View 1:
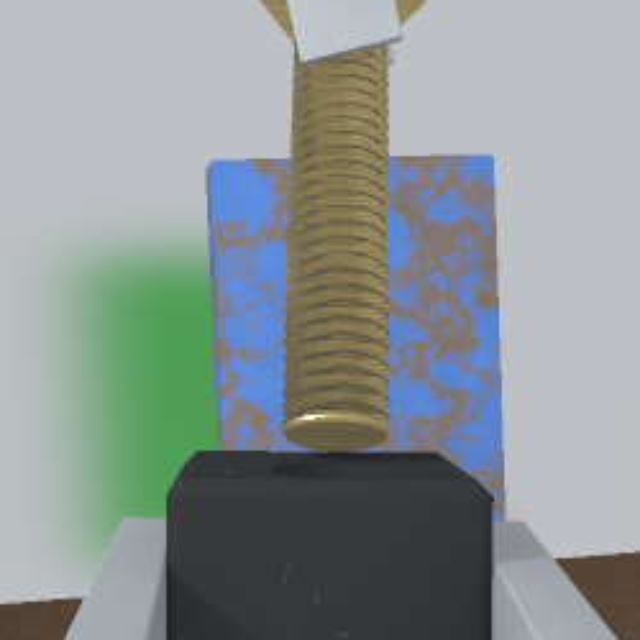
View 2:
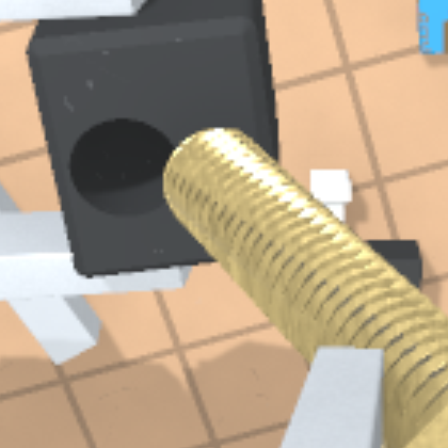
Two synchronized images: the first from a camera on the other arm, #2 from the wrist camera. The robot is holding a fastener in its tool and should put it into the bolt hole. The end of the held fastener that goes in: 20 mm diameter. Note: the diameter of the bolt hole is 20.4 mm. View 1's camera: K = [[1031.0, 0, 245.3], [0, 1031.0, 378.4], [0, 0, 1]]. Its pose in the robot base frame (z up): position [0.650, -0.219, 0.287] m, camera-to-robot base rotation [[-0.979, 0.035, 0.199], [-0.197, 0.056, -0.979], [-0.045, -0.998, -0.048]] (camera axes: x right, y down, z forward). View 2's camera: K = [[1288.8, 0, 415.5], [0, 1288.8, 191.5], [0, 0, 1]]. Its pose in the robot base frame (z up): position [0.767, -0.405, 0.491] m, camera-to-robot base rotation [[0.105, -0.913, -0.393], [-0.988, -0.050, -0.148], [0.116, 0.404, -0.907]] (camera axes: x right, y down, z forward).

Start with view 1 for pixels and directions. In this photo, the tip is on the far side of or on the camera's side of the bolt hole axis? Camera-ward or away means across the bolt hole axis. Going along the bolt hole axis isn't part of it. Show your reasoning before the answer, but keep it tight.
View 1: tip at (335, 436), bolt hole at (332, 469)
View 2: tip at (211, 174), bolt hole at (125, 168)
Let g be the gap along the axis, d the offset away from view 1's camera, and s the offset to the right in view 1
s ≈ 0.4 mm
In view 1 it looks 5.9 mm out along the axis: 0.99 g + 0.13 d = 5.9
In view 2 it looks 15.6 mm across the axis (right is positive): 0.97 d + 0.26 s = 15.6
Solving: g = 3.9 mm, d = 16.0 mm
=> Far side

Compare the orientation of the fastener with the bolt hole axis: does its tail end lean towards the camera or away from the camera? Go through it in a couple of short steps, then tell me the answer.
If it were straight, the fastener would be seen about 84° from end-on
It's seen about 108° from end-on
Its tail end leans 108 - 84 = 24° away from the camera, so its tip points towards the camera
=> Away
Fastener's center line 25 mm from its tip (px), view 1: (337, 310)
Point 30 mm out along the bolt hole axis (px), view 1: (334, 286)
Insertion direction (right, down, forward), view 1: [-0.01, 1.00, 0.05]
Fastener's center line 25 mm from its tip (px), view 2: (267, 230)
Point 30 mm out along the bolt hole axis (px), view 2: (110, 246)
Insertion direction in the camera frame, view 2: [-0.12, -0.45, 0.89]
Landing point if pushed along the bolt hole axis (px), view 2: (211, 166)
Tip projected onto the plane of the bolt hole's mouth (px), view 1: (335, 457)
